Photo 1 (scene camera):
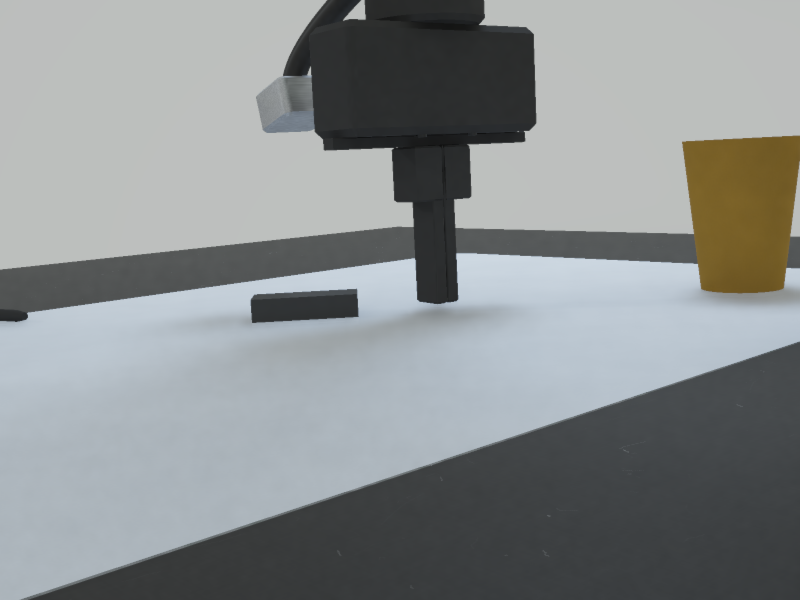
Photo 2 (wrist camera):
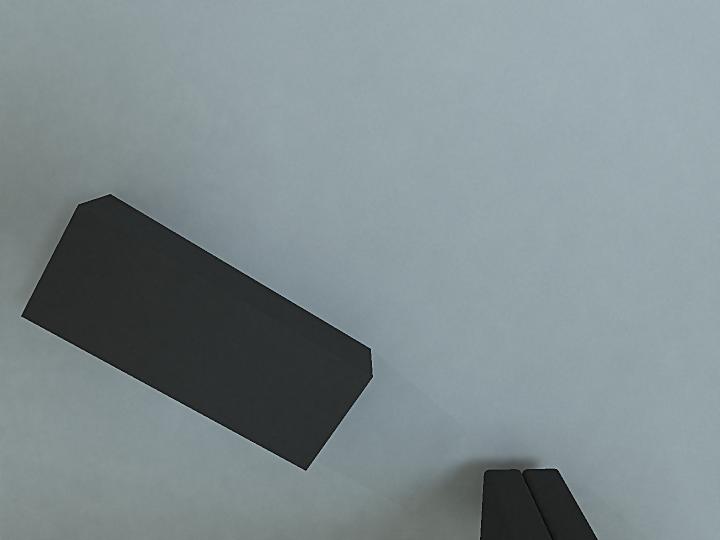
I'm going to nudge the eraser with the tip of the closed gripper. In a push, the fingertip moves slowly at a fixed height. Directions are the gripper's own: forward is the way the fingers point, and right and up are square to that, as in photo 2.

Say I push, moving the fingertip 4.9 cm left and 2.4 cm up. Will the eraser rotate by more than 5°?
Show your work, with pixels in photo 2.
The push goes from (517, 504) to (279, 406).
In photo 2, it goes mostly left.
The center of mass is at (209, 333). Projected to the push's height, it's at (211, 329).
The push's line passes below the center of mass.
Pushing left, below the center of mass, turns it clockwise.
Answer: Yes
